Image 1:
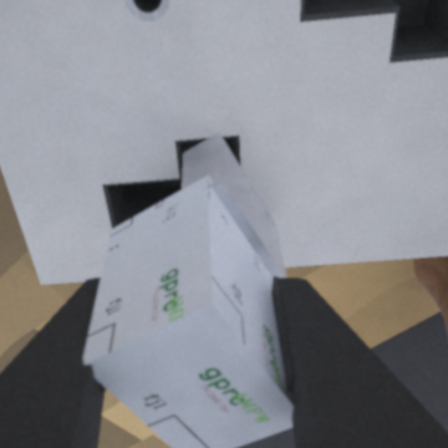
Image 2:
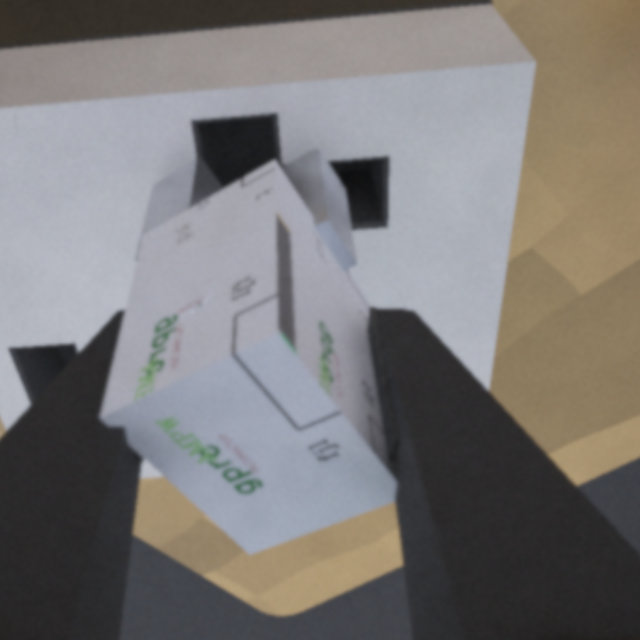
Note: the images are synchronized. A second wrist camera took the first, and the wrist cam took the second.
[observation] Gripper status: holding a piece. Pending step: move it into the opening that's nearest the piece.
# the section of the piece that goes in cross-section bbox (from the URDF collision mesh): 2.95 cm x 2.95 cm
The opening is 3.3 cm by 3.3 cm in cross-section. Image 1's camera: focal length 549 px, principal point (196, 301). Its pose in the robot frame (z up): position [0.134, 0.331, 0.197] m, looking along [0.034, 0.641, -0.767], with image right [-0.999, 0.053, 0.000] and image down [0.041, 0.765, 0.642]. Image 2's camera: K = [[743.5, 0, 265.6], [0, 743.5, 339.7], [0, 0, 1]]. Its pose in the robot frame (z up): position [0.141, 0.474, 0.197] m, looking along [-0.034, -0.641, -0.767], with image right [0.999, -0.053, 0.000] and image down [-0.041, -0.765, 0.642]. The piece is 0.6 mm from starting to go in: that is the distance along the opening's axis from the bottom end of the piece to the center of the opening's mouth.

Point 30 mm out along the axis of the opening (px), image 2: (302, 294)
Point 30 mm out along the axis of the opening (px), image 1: (170, 275)
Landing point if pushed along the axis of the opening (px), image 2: (263, 201)
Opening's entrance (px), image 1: (174, 205)
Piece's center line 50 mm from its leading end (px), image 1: (199, 341)
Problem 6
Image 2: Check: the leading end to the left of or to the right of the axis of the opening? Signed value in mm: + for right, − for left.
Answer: -6
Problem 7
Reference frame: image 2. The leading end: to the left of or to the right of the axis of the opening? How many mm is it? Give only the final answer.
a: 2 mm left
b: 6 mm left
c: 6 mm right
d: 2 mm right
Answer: b
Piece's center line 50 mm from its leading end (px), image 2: (262, 385)
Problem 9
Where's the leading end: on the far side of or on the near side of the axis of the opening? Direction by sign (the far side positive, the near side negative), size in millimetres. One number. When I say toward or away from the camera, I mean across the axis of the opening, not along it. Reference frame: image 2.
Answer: 0
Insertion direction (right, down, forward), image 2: [0.00, -0.64, 0.77]
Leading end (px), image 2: (263, 203)
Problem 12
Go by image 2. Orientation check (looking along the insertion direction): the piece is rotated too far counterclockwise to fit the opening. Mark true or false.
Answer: True
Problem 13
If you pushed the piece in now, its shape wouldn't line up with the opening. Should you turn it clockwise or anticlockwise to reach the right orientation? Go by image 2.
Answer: Turn it clockwise.
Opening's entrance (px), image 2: (296, 200)
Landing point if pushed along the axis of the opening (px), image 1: (198, 204)
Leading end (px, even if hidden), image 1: (198, 205)
